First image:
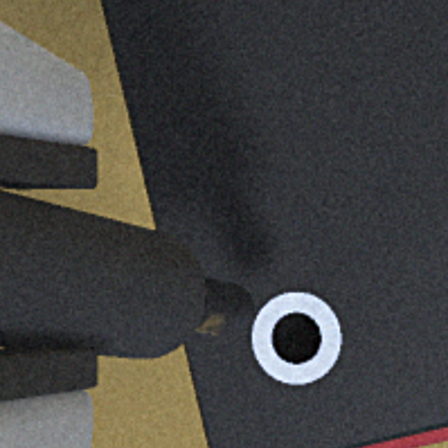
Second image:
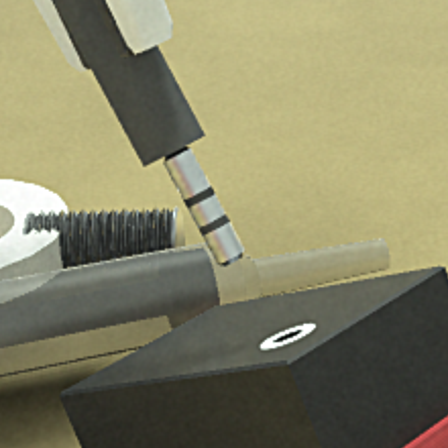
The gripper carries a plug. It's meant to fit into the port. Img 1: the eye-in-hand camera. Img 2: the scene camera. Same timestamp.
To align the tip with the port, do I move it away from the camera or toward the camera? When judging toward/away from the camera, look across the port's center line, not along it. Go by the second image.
Toward
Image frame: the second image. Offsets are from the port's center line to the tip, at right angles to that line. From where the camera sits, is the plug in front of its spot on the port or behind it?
behind
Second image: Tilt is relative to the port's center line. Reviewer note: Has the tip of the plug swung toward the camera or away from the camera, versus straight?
The tip has swung 3° toward the camera.
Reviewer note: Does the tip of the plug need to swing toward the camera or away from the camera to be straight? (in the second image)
The tip needs to swing 3° away from the camera.
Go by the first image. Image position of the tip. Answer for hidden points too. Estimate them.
(232, 310)
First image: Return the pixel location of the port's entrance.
(296, 338)
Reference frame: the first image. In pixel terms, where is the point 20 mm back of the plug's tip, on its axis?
(100, 286)
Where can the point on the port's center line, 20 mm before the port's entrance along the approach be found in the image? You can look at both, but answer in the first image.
(209, 353)
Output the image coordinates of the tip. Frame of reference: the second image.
(233, 261)
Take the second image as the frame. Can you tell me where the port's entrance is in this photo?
(287, 336)
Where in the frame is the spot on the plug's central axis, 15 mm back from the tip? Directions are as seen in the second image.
(170, 143)
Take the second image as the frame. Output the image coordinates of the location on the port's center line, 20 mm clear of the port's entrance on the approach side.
(221, 173)
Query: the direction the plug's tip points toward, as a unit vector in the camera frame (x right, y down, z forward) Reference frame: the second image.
[0.45, 0.88, 0.14]
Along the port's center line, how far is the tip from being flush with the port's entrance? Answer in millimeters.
10.1 mm
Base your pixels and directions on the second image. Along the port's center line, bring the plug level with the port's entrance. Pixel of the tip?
(266, 342)
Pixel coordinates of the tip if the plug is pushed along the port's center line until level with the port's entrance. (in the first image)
(275, 305)
